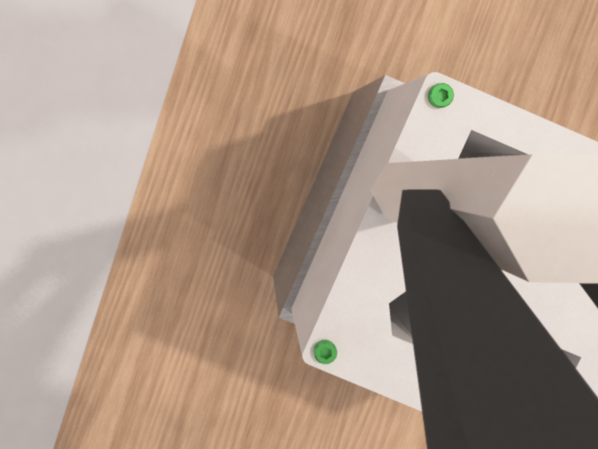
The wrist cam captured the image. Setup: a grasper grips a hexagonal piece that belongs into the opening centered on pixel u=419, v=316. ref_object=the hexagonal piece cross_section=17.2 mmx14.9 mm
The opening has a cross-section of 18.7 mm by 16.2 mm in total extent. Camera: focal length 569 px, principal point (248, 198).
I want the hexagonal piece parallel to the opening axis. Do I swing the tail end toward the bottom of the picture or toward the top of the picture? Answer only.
down
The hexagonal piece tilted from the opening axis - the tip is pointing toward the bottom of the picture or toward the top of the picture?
down
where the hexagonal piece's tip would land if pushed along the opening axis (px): (399, 189)
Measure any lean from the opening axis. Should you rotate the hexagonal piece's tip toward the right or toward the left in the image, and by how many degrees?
Toward the left, 2.6°
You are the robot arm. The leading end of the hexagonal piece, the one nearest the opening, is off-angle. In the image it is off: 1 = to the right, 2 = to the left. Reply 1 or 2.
1
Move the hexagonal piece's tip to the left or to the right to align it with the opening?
right
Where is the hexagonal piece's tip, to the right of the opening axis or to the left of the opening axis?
left
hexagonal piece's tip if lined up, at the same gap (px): (421, 319)
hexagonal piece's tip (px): (401, 190)
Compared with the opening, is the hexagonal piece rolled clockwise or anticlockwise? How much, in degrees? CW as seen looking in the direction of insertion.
23.0° anticlockwise
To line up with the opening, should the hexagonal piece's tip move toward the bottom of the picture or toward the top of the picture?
down
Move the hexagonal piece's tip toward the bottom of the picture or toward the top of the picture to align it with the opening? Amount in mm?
35.8 mm down
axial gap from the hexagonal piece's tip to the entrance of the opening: 2.5 mm
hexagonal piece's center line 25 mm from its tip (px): (425, 194)
